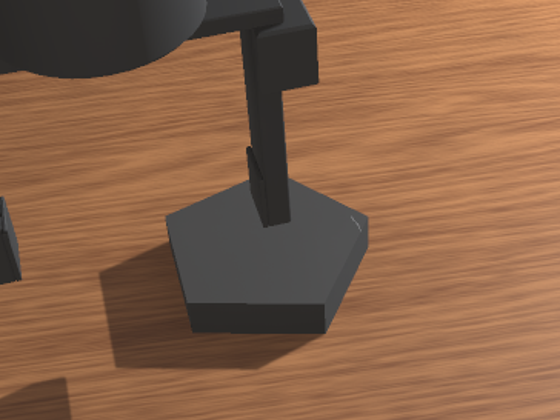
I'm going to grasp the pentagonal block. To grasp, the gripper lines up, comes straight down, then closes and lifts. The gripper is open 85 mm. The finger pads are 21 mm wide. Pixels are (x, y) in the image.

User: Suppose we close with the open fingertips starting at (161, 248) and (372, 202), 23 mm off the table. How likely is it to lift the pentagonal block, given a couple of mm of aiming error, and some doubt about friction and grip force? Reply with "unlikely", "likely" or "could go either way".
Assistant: unlikely
